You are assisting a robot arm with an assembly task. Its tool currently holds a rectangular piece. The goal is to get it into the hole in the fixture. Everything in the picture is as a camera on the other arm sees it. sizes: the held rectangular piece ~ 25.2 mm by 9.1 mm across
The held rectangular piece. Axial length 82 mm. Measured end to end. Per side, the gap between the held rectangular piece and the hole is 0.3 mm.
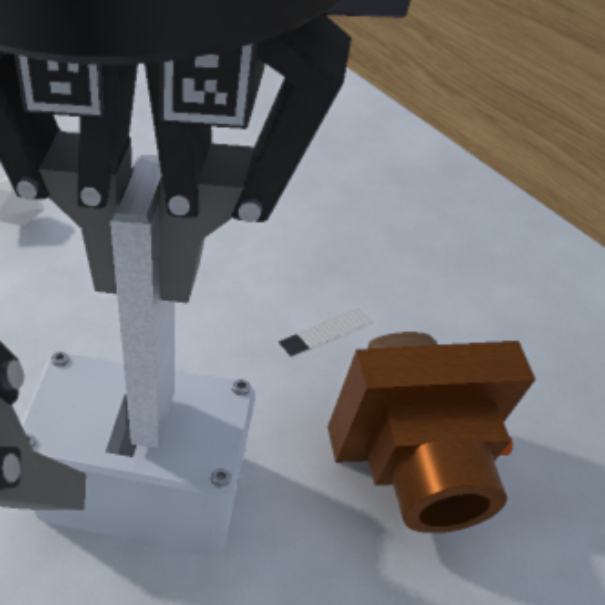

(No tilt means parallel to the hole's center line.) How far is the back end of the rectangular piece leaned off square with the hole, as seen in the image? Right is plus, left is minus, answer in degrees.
-2°

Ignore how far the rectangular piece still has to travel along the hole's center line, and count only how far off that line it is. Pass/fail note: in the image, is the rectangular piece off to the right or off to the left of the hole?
Off to the right

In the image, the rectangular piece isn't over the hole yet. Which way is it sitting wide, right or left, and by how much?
Right, 8.5 mm

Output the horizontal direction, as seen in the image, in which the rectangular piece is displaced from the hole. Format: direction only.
right
